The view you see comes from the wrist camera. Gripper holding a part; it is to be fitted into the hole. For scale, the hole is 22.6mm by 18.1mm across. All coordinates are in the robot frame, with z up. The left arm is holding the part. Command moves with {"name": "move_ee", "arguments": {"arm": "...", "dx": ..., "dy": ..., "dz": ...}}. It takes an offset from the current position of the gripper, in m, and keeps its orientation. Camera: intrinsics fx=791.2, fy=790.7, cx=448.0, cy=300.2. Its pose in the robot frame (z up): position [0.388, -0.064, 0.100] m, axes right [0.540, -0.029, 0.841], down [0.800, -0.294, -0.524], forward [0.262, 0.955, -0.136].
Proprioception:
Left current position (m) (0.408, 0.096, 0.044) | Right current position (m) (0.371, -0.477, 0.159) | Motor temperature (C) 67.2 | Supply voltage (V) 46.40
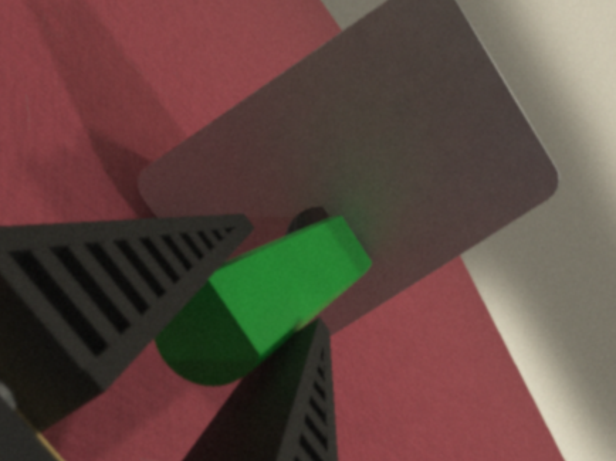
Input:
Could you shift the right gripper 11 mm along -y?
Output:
{"name": "move_ee", "arguments": {"arm": "right", "dx": 0.000, "dy": -0.011, "dz": 0.000}}
